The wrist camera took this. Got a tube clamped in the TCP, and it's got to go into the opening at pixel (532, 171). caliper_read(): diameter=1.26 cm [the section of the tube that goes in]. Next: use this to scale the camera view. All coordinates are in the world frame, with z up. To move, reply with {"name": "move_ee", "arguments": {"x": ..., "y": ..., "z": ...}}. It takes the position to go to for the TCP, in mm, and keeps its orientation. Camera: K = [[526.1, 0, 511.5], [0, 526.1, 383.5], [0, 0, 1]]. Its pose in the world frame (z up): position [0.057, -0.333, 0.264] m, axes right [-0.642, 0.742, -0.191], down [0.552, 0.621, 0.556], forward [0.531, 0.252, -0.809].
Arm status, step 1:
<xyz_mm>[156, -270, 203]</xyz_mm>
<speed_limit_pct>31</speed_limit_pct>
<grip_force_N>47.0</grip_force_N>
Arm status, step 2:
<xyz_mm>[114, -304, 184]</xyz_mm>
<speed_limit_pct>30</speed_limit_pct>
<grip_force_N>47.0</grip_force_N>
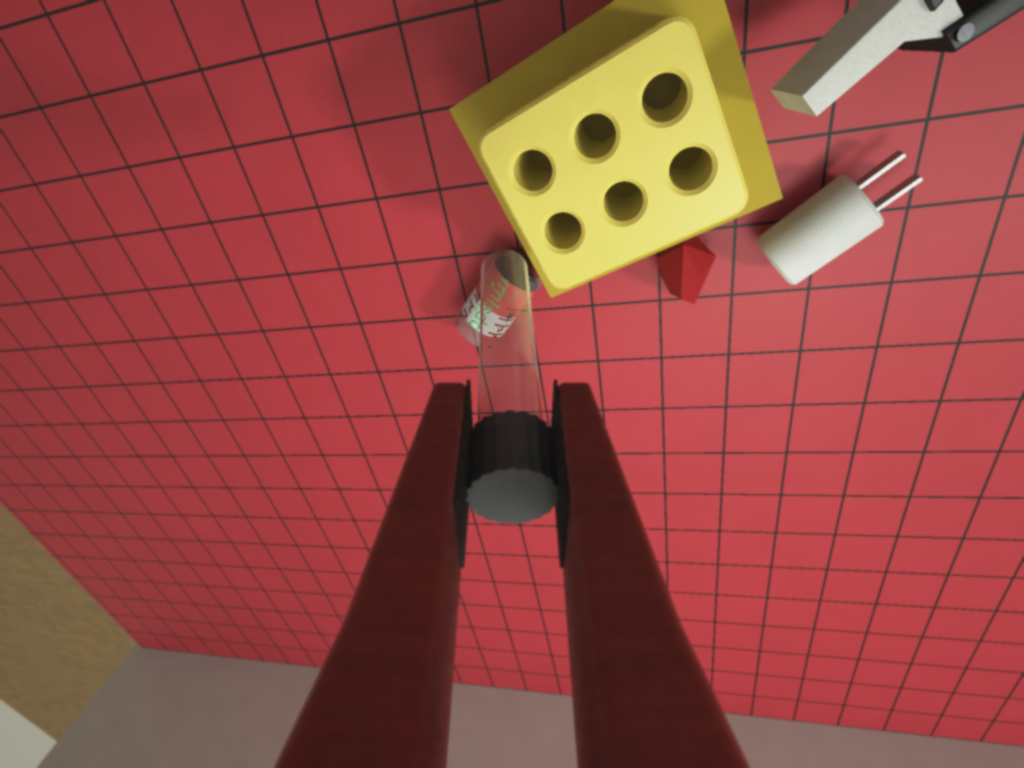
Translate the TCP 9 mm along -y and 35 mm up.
{"name": "move_ee", "arguments": {"x": 114, "y": -313, "z": 219}}

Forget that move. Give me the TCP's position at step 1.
[156, -270, 203]

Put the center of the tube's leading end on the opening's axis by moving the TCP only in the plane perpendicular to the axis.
{"name": "move_ee", "arguments": {"x": 105, "y": -314, "z": 184}}
